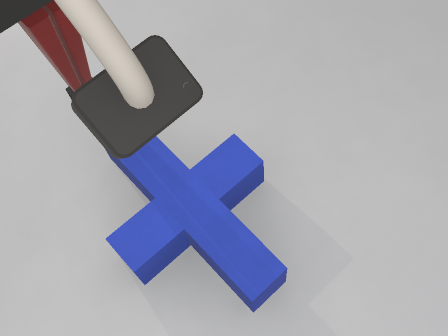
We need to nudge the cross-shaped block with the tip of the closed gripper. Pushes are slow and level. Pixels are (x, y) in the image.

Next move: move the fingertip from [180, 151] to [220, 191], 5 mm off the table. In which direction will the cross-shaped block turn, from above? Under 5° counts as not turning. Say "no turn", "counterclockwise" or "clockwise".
clockwise
